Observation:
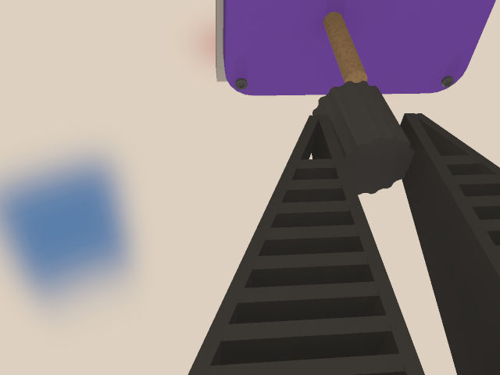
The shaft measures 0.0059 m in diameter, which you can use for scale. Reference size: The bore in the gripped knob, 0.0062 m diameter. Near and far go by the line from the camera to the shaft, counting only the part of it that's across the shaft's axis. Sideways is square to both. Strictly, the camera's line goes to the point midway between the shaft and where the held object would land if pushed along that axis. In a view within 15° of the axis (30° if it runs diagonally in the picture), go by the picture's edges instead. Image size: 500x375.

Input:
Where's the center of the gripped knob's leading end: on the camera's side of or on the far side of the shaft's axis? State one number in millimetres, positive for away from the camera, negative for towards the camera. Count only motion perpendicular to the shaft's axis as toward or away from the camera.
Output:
-5.9
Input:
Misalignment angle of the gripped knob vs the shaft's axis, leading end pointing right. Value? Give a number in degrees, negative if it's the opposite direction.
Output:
-5
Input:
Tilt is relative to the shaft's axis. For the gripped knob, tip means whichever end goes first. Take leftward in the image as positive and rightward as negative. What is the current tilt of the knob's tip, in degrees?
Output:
5°
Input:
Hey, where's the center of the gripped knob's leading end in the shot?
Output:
(347, 110)
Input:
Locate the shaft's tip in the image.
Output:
(356, 80)
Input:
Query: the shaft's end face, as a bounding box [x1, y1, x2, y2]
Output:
[345, 71, 367, 89]
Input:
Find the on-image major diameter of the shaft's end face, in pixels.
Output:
23 px
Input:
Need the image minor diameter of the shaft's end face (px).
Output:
18 px
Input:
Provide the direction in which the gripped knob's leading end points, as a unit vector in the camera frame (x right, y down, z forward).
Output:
[-0.18, -0.73, 0.66]
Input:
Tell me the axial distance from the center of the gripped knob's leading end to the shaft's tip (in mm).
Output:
16.6 mm
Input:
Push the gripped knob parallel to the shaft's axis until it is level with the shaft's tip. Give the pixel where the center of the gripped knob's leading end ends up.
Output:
(333, 70)
